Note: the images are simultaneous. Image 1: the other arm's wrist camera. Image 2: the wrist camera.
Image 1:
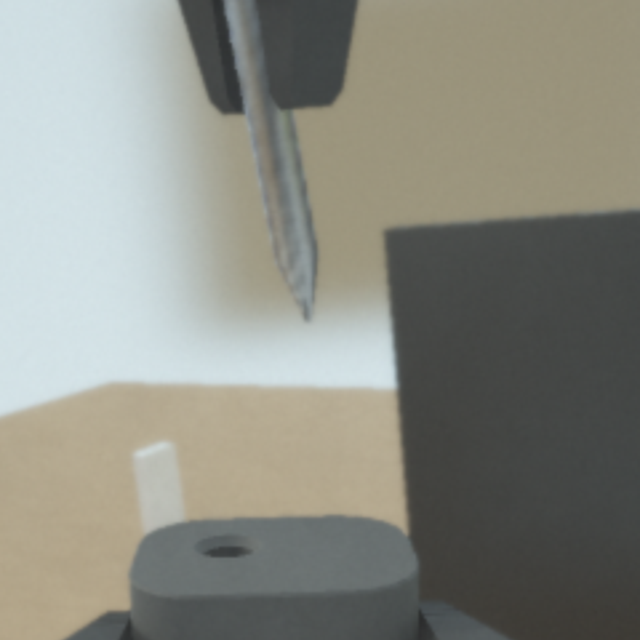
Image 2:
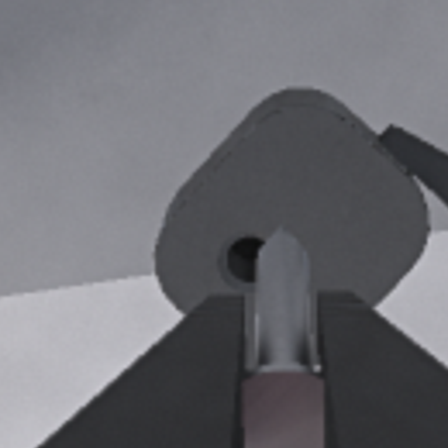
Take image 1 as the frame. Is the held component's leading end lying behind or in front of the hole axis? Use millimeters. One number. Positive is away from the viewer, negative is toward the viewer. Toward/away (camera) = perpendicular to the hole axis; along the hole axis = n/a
+4
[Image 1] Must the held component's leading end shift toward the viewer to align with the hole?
yes
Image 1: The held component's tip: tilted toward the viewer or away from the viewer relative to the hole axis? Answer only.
away
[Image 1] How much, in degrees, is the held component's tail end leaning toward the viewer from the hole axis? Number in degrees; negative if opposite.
+8
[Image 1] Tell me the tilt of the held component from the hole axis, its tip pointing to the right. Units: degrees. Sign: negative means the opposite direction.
+10
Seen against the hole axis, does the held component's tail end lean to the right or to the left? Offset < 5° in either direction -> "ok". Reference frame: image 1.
left
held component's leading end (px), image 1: [308, 322]
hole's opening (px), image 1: [228, 545]
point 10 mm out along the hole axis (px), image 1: [224, 456]
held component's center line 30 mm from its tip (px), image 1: [252, 23]
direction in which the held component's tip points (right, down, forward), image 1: [0.19, 0.90, 0.39]
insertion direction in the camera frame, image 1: [0.03, 0.96, 0.26]
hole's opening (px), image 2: [250, 261]
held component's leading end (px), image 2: [282, 227]
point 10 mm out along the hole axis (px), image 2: [248, 284]
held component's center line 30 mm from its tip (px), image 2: [283, 392]
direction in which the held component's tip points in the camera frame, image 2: [-0.01, -0.37, 0.93]
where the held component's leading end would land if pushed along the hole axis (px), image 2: [280, 181]
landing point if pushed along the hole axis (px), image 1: [312, 532]
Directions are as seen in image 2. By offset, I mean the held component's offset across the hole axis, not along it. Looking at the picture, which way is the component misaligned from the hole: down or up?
Up
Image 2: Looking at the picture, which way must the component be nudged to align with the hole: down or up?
Down
